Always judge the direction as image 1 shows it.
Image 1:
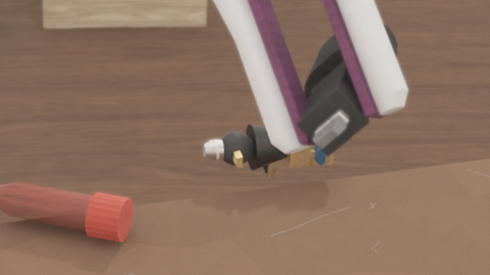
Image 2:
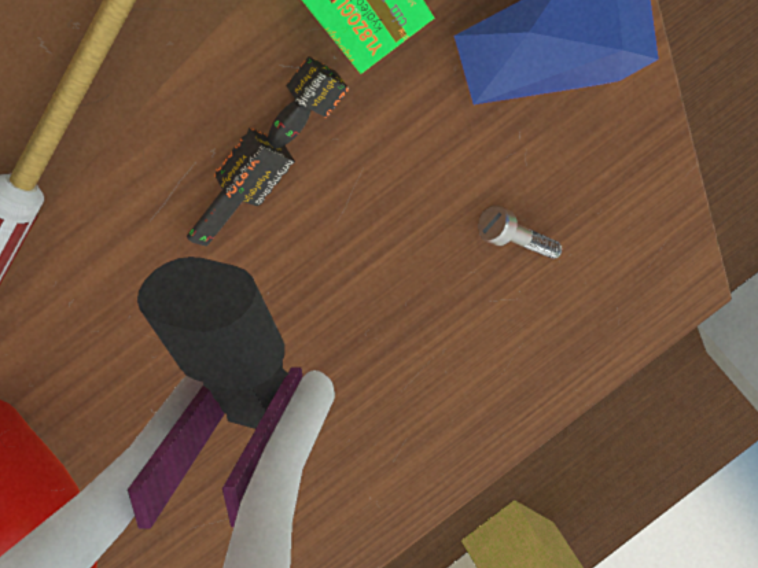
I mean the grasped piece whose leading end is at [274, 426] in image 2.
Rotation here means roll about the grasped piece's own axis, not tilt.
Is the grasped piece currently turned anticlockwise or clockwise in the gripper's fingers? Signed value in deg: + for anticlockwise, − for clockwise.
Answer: +17
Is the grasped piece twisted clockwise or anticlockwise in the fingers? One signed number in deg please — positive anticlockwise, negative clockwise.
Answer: +17
